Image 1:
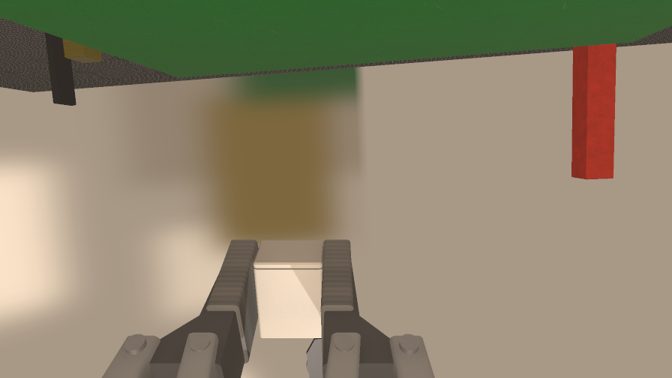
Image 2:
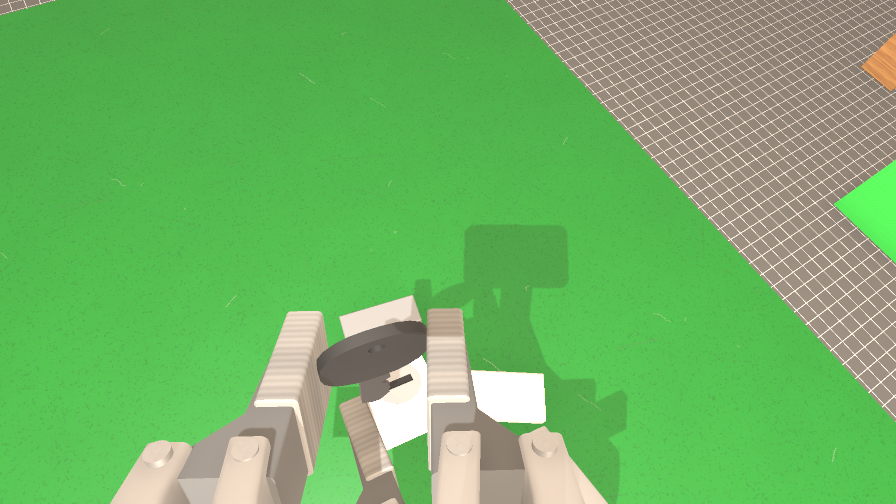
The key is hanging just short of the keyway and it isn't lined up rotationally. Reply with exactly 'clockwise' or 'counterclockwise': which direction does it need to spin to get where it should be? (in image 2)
counterclockwise
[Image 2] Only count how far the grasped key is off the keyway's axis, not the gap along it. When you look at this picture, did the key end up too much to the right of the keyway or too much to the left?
left
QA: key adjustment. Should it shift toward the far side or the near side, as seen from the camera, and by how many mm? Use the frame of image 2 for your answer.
Far side, 5.4 mm
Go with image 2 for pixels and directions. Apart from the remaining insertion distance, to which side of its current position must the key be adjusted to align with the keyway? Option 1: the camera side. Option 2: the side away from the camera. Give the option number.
2
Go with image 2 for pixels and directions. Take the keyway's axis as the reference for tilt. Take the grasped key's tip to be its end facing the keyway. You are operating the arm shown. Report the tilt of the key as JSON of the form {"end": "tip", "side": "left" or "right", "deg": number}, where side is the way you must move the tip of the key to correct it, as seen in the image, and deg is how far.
{"end": "tip", "side": "right", "deg": 3}
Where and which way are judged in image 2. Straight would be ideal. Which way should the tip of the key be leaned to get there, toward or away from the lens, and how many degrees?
Toward the lens, 13°
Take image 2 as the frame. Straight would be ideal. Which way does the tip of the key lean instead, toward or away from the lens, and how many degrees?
Away from the lens, 13°
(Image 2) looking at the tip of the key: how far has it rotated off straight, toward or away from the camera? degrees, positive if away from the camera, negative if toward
+13°
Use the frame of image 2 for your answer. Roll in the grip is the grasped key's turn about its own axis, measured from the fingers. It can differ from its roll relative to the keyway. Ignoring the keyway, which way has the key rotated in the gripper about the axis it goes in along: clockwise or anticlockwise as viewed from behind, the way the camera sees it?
anticlockwise
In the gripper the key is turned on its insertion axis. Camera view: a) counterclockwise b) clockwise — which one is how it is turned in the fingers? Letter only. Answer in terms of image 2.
a
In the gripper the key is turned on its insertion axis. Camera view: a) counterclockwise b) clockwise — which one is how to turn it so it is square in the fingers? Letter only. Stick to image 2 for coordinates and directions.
b
